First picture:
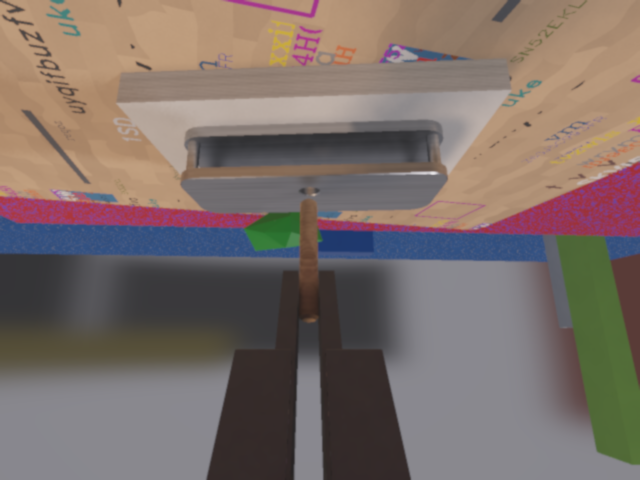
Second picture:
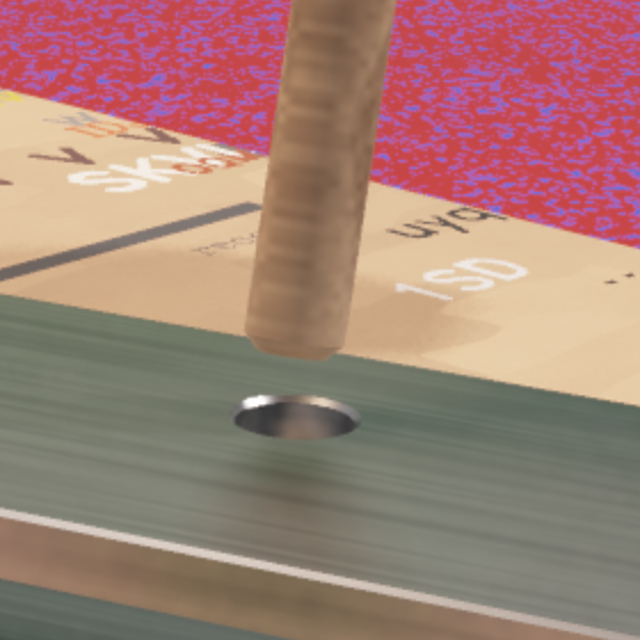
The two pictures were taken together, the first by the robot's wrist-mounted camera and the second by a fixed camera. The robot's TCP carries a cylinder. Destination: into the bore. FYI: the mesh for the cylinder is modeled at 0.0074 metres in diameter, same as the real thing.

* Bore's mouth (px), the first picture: x=309, y=191
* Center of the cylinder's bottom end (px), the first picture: x=308, y=201
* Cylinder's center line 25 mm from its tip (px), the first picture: x=308, y=253
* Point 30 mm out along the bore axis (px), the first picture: x=309, y=258
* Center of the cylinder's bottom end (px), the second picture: x=291, y=354
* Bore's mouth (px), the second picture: x=295, y=416
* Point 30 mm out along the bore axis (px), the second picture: x=314, y=12
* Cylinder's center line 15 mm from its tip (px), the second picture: x=322, y=149
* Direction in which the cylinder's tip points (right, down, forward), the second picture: [-0.15, 0.98, 0.11]
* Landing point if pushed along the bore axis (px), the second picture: x=288, y=416
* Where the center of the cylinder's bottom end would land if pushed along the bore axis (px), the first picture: x=308, y=191
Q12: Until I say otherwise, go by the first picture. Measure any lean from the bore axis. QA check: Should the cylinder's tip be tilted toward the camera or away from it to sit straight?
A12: The tip should be tilted 14° toward the camera.
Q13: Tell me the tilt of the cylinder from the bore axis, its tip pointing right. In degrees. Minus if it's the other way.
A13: 0
